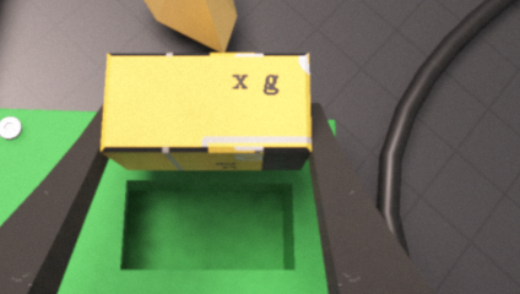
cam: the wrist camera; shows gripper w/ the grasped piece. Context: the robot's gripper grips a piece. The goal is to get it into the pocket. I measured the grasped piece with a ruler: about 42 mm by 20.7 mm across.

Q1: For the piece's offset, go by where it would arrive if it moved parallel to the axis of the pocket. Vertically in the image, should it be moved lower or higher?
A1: Lower

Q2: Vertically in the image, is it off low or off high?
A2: High

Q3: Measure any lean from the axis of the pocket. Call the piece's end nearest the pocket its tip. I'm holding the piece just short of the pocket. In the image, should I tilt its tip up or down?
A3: Down

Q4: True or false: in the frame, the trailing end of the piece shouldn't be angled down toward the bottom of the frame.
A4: True

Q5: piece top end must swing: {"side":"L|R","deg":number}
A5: {"side":"R","deg":8}

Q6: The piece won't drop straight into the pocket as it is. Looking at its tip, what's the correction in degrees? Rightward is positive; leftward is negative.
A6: -8°

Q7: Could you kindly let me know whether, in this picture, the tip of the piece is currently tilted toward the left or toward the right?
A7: The tip is tilted toward the right.
